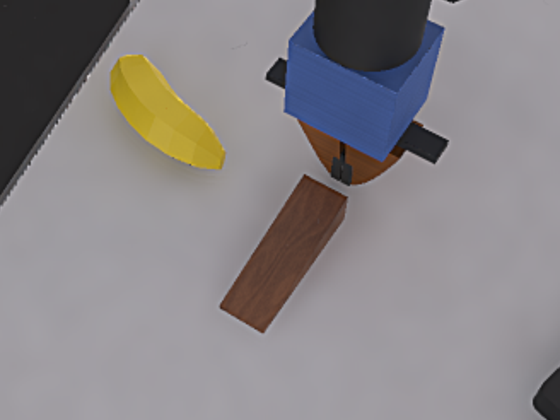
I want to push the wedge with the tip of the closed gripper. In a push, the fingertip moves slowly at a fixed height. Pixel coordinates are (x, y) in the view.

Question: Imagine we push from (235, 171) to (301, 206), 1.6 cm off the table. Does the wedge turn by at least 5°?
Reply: Yes.
